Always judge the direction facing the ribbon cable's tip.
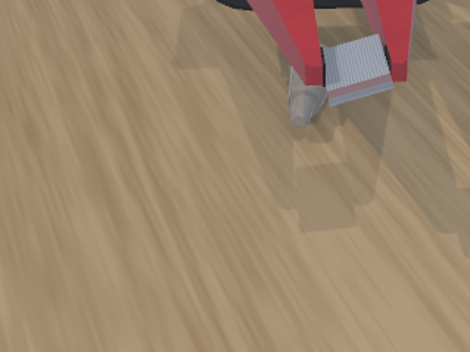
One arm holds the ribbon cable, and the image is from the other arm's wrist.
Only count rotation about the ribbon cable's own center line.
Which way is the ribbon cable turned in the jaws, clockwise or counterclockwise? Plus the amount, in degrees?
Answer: Counterclockwise, 15°
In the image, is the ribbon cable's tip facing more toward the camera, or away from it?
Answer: Toward
